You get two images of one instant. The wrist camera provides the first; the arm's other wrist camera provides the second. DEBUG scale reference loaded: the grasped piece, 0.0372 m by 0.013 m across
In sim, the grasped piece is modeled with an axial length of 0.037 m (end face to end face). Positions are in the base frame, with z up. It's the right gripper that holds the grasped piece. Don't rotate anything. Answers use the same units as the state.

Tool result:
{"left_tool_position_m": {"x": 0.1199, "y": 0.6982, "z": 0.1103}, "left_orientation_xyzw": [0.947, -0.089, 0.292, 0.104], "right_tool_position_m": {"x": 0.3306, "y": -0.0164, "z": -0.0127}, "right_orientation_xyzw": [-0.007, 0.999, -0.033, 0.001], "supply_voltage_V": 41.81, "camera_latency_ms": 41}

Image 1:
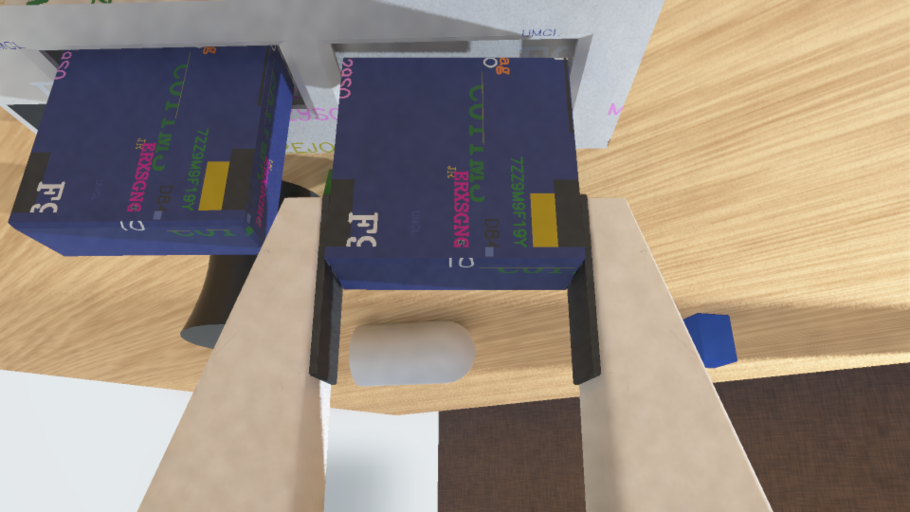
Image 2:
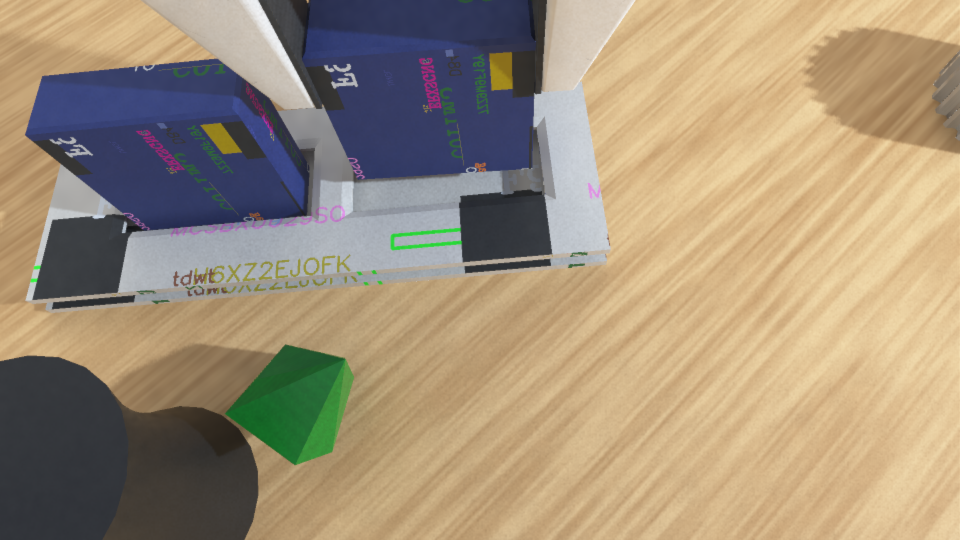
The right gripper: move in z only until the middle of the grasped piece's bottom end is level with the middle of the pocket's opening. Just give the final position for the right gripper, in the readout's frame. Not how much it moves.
{"x": 0.3306, "y": -0.0164, "z": -0.0148}
